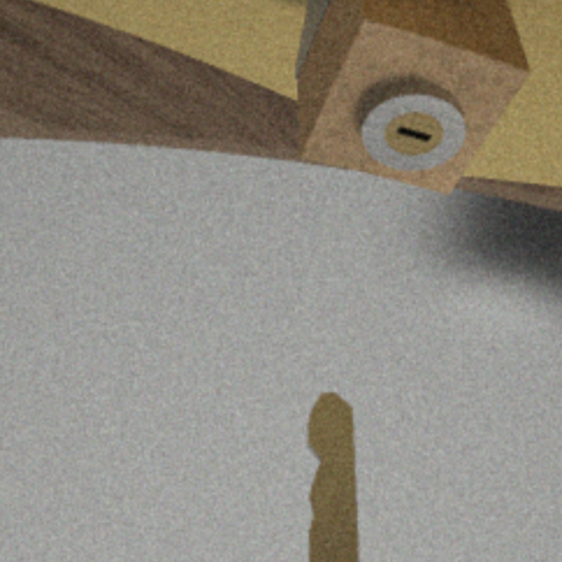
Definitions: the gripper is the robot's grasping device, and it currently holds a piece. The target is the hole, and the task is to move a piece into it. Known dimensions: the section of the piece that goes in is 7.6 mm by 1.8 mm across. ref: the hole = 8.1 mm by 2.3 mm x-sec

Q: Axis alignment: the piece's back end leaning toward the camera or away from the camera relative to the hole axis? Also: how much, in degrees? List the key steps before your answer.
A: If it were straight, the piece would be seen about 57° from end-on
It's seen about 57° from end-on
Its back end leans 57 - 57 = 0°
=> 0 degrees
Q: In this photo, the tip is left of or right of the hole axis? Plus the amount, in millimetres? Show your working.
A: Tip at (328, 395), hole at (414, 134)
Gap along the axis ≈ 81.8 mm
Pushed straight in, it lands at (315, 86)
Its miss has a component of 92.9 px left
Scale that way ≈ 4.54 px/mm
Offset = 92.9 / 4.54 = 20.5 mm
=> Left, 20.5 mm
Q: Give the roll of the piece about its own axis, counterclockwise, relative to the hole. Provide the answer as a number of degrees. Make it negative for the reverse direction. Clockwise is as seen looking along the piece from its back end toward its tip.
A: 21
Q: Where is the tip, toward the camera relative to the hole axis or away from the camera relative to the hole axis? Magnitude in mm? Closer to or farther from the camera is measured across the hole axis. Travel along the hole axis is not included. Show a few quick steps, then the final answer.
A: Tip at (328, 395), hole at (414, 134)
Gap along the axis ≈ 81.8 mm
Pushed straight in, it lands at (315, 86)
Its miss has a component of 55.1 px toward the camera
Scale that way ≈ 3.36 px/mm
Offset = 55.1 / 3.36 = 16.4 mm
=> Toward, 16.4 mm
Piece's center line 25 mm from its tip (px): (333, 535)
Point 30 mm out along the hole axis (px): (427, 225)
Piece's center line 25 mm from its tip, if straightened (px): (333, 535)
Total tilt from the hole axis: 0 degrees
